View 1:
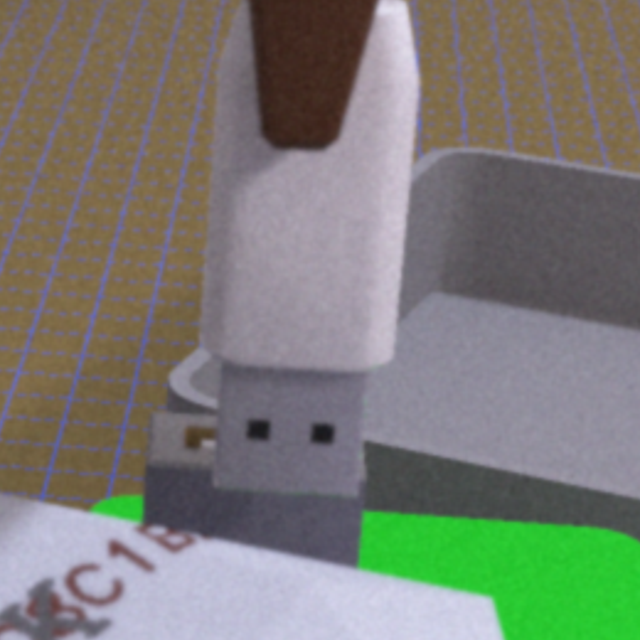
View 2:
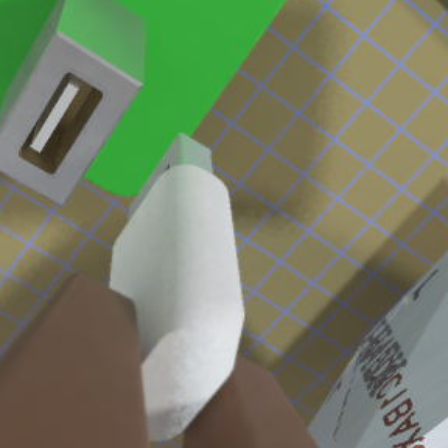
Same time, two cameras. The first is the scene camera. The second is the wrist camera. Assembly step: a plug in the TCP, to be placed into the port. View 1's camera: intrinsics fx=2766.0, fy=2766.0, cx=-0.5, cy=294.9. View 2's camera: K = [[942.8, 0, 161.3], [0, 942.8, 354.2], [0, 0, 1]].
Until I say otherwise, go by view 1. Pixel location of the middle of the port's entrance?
[255, 442]

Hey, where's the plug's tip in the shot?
[284, 483]

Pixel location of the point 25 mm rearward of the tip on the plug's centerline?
[308, 201]

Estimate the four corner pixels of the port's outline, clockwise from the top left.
[185, 426], [326, 435], [327, 458], [184, 448]

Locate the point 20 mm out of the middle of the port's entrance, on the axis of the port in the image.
[272, 230]

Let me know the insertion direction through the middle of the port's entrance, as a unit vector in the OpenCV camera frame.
[-0.04, 0.94, 0.35]

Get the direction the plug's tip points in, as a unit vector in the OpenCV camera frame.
[-0.04, 0.94, 0.35]

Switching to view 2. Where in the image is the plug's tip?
[168, 179]

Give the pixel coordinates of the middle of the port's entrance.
[59, 125]

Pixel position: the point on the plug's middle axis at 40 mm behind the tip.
[171, 375]

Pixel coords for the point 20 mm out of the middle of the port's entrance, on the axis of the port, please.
[43, 199]

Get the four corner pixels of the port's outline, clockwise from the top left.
[67, 70], [105, 93], [53, 176], [16, 155]

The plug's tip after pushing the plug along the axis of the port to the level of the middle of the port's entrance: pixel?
[168, 170]

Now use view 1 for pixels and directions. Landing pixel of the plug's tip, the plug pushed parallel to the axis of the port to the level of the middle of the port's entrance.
[282, 511]

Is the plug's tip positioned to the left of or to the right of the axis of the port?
Right

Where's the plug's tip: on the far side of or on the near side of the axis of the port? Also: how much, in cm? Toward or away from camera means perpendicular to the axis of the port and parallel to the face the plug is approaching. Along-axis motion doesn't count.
Near side, 1.4 cm

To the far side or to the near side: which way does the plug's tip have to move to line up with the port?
Far side

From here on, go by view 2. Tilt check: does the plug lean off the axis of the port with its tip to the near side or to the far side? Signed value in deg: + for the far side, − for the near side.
0
